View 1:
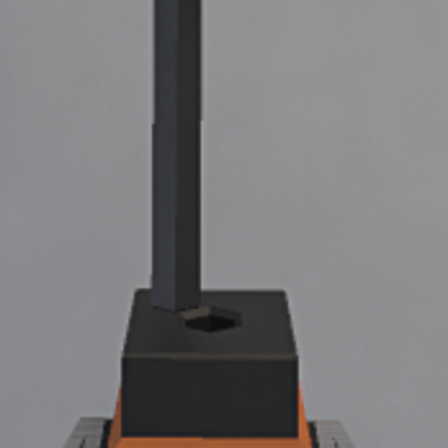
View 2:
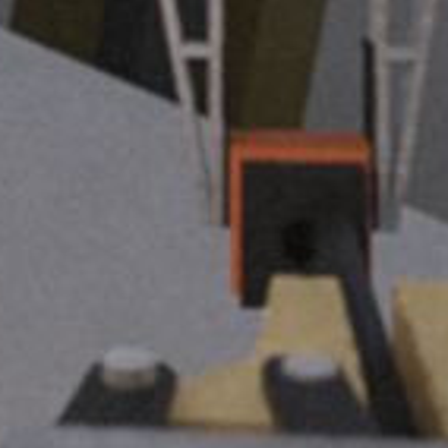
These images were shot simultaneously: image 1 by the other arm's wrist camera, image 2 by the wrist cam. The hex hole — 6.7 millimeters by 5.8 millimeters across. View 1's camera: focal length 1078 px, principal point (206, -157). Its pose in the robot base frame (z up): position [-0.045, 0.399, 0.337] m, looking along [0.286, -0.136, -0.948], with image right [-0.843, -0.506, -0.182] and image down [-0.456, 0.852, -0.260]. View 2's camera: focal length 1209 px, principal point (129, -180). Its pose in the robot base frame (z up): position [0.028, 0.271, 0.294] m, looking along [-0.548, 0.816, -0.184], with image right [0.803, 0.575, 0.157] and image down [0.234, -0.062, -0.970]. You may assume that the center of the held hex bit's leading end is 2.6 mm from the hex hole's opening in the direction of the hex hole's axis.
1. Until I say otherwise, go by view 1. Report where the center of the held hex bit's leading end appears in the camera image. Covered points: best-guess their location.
(175, 303)
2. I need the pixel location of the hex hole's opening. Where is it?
(210, 318)
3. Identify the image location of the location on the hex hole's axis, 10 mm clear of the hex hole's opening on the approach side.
(210, 231)
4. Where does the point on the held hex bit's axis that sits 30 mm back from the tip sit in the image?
(177, 38)
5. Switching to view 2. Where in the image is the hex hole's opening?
(304, 243)
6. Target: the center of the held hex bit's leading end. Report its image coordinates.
(332, 231)
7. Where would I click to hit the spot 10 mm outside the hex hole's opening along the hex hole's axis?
(308, 265)
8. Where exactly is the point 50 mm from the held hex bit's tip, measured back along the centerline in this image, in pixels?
(369, 376)
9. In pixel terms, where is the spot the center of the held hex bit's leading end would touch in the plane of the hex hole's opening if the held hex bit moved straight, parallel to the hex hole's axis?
(330, 226)
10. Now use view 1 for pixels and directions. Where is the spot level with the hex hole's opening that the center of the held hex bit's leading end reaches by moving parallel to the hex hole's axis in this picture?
(175, 327)
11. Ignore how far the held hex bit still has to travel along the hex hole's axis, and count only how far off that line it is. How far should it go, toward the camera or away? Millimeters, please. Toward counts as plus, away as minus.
-2.5 mm
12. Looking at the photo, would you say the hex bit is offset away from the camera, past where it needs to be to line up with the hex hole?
No
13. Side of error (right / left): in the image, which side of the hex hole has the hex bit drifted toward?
Left
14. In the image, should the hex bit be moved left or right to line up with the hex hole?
Right
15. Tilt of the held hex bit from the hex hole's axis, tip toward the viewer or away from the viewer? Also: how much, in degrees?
0°
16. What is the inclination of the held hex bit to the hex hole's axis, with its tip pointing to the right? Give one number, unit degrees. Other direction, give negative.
0
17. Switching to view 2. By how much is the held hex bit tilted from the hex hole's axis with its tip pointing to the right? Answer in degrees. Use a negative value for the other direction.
0
